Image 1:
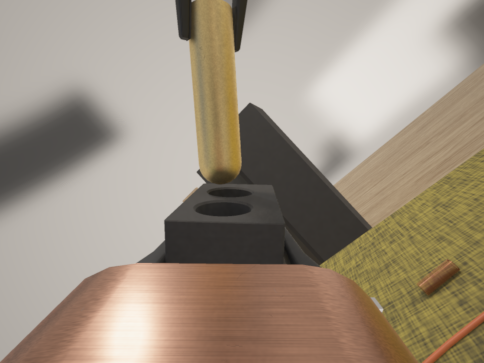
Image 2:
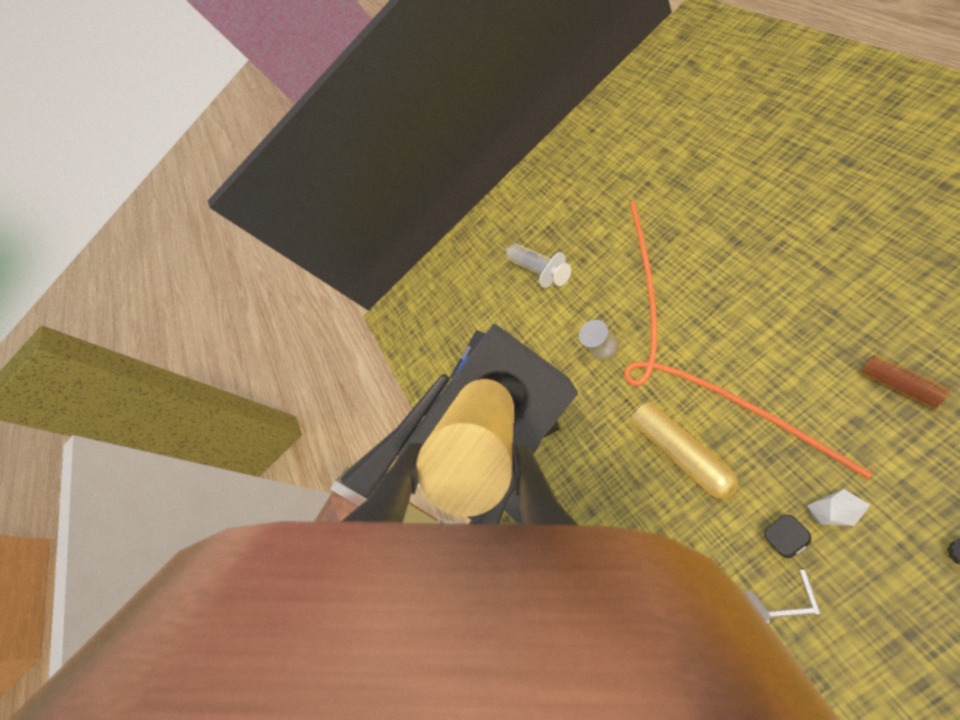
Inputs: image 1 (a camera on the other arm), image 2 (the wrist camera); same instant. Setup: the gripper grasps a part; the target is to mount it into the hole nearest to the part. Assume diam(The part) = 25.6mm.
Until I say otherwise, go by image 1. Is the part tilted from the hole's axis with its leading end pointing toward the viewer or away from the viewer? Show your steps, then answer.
If it were straight, the part would be seen about 79° from end-on
It's seen about 82° from end-on
Its back end leans 82 - 79 = 3° away from the viewer, so its leading end points toward the viewer
Final answer: Toward
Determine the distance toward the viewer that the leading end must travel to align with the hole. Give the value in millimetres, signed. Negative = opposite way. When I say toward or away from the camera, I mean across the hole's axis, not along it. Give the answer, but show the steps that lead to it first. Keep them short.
Image 1: leading end at (221, 183), hole at (230, 191)
Image 2: leading end at (486, 403), hole at (499, 400)
Let g be the gap along the axis, d the offset away from image 1's camera, and s the offset to the right in image 1
s ≈ -5.4 mm
In image 1 it looks 4.7 mm out along the axis: 0.98 g + 0.22 d = 4.7
In image 2 it looks 1.0 mm out along the axis: 0.26 g - 0.83 d + 0.49 s = 1.0
Solving: g = 5.4 mm, d = -2.7 mm
Final answer: -2.7
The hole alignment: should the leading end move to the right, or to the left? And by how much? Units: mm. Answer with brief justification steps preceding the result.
Leading end at (221, 183), hole at (230, 191)
Gap along the axis ≈ 5.5 mm
Pushed straight in, it lands at (221, 192)
Its miss has a component of 8.7 px to the left
Scale that way ≈ 1.62 px/mm
Offset = 8.7 / 1.62 = 5.4 mm
Final answer: Right, 5.4 mm
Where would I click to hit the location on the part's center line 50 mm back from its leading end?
(215, 99)
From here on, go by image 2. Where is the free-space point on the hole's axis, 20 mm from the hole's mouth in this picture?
(499, 413)
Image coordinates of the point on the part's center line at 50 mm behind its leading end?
(477, 428)
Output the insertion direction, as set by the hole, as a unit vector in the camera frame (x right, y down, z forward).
[0.02, -0.16, 0.99]
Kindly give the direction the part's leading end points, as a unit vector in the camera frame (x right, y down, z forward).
[0.06, -0.08, 0.99]
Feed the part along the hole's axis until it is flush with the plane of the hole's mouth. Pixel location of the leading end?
(486, 400)
